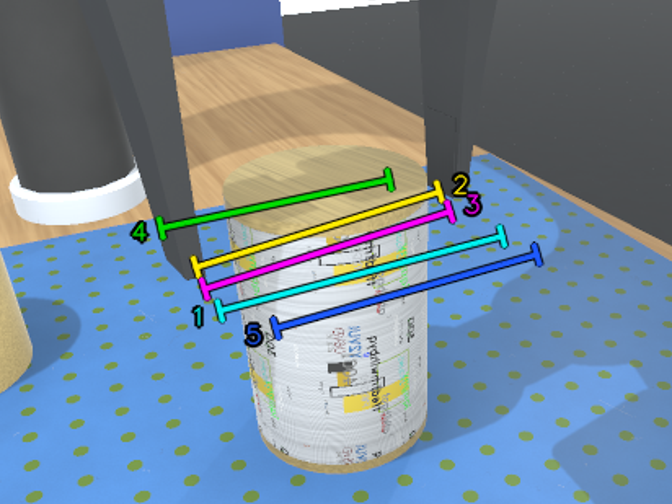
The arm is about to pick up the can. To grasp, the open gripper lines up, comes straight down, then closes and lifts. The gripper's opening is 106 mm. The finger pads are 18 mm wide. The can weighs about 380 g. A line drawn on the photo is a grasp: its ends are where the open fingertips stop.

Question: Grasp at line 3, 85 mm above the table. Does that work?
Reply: Yes.
